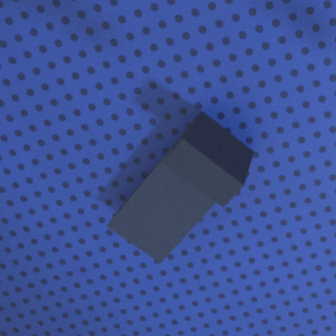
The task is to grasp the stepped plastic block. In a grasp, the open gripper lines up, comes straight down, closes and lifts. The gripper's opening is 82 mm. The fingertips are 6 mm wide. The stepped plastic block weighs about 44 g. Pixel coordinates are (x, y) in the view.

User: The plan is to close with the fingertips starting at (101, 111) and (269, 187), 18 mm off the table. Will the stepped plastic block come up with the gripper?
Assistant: Yes
